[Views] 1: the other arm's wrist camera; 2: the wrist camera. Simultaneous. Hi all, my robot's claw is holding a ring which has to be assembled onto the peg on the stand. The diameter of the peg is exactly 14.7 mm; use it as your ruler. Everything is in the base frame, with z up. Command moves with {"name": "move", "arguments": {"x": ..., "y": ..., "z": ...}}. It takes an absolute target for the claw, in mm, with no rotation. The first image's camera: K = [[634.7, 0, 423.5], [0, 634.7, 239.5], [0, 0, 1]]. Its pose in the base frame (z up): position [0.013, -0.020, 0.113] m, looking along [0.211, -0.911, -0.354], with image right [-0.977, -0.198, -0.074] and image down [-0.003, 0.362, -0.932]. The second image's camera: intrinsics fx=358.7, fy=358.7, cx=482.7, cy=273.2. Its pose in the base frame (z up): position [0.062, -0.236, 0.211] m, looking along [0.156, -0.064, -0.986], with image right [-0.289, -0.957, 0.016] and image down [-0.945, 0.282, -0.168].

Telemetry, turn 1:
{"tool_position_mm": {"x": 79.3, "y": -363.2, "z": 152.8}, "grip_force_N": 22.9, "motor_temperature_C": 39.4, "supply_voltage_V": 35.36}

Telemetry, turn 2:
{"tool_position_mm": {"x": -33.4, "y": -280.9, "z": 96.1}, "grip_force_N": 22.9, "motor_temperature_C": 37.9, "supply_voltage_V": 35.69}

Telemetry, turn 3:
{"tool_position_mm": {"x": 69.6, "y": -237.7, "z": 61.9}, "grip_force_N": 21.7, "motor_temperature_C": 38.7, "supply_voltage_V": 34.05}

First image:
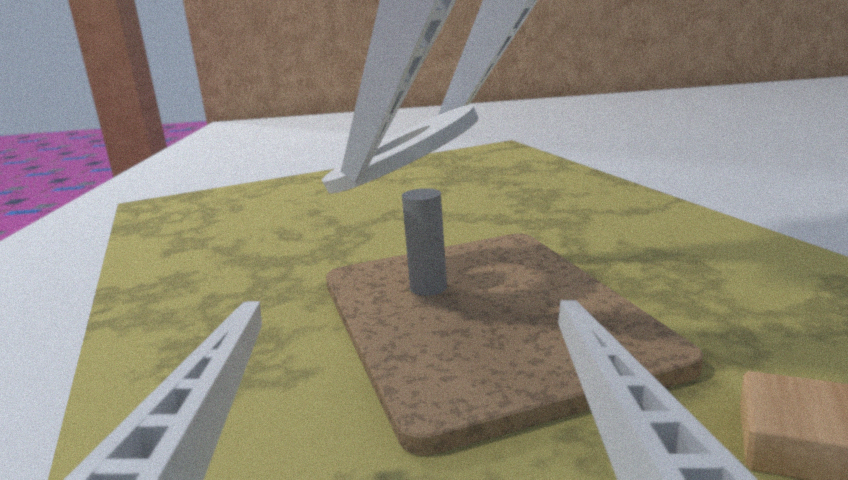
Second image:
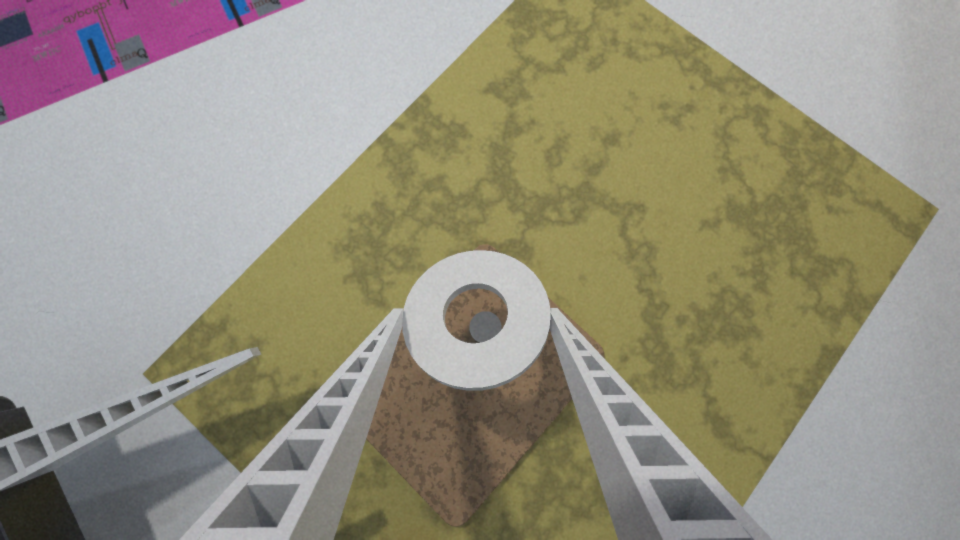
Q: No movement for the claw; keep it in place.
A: {"name": "move", "arguments": {"x": 69.6, "y": -237.7, "z": 61.9}}

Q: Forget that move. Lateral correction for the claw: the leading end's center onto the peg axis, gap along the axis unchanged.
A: {"name": "move", "arguments": {"x": 64.6, "y": -240.5, "z": 61.9}}
